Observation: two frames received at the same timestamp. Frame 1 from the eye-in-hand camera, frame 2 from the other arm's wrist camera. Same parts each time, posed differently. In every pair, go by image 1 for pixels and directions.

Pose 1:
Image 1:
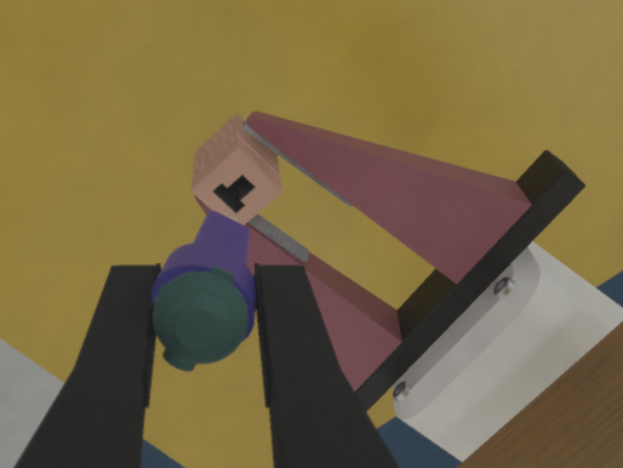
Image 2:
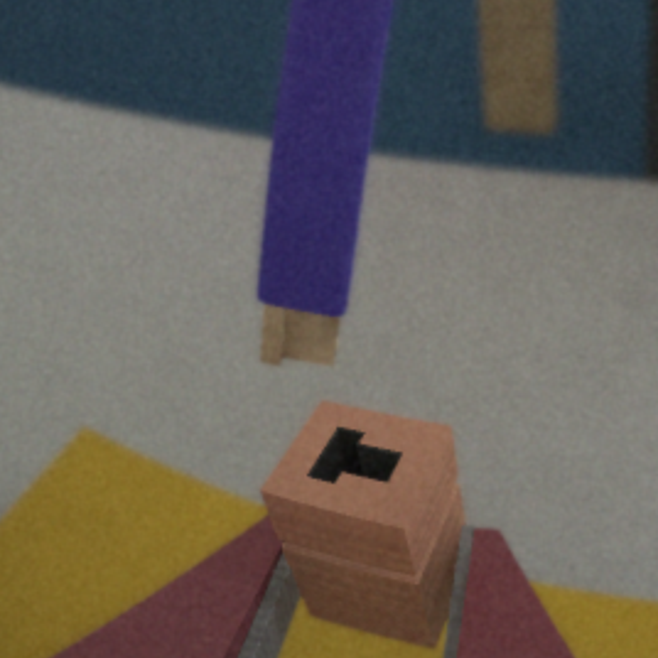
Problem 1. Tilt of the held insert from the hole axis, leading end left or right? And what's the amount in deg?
3 degrees right
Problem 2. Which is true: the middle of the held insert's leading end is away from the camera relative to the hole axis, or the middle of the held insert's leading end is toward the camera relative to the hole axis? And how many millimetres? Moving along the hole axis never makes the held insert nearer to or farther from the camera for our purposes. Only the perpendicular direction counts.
2 mm away
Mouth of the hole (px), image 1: [236, 191]
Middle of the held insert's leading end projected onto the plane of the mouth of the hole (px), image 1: [224, 201]
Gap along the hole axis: 13 mm

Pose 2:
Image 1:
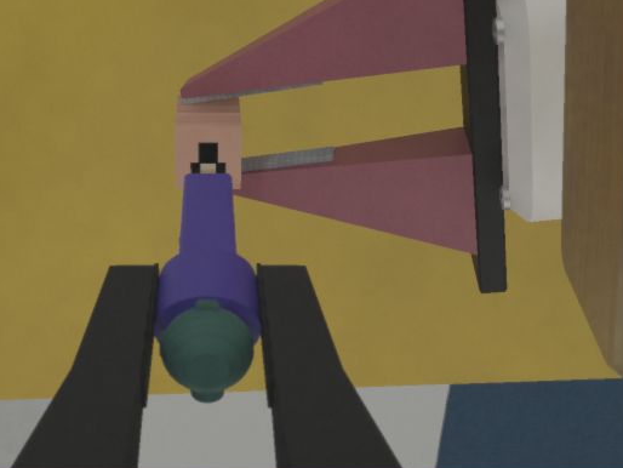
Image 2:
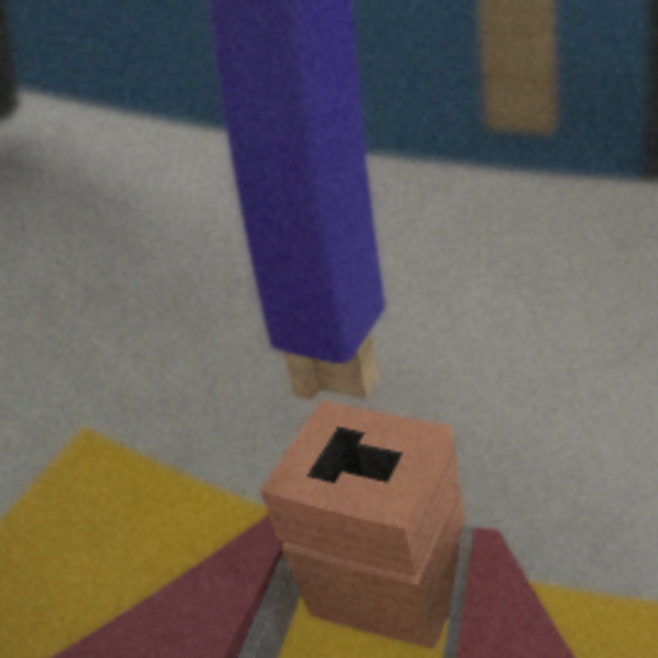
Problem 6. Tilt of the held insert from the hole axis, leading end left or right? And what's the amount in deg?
0 degrees
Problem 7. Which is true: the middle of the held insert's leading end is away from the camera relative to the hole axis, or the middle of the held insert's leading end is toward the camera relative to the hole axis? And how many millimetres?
0 mm
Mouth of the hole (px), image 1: [208, 158]
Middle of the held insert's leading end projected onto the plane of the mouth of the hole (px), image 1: [208, 158]
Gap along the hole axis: 10 mm
